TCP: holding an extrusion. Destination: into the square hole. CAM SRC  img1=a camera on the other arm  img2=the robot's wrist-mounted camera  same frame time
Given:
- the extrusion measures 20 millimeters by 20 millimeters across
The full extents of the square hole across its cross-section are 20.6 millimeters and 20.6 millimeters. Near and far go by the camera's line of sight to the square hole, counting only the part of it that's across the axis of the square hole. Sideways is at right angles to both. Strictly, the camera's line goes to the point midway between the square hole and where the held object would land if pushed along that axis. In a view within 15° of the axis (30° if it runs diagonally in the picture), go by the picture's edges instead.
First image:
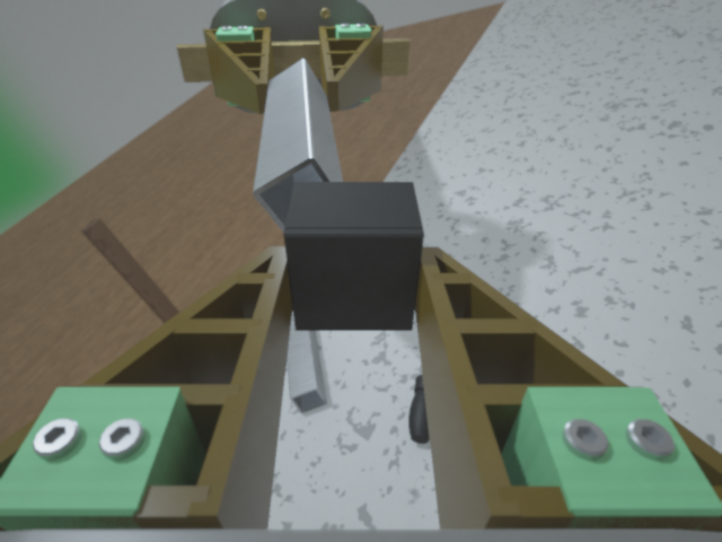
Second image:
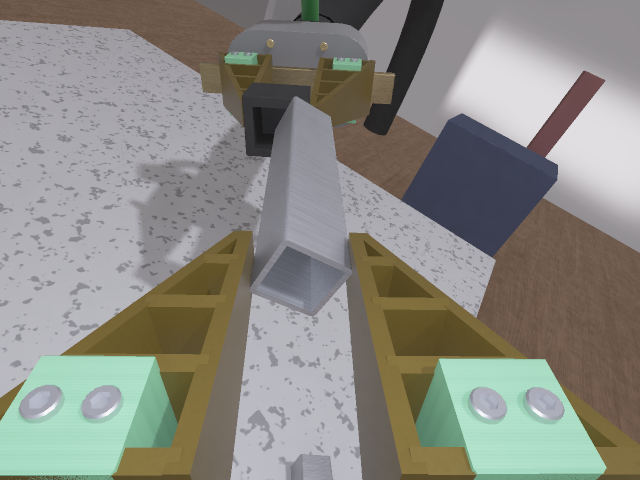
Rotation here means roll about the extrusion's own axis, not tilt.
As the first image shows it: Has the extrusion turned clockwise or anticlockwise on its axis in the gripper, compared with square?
Anticlockwise
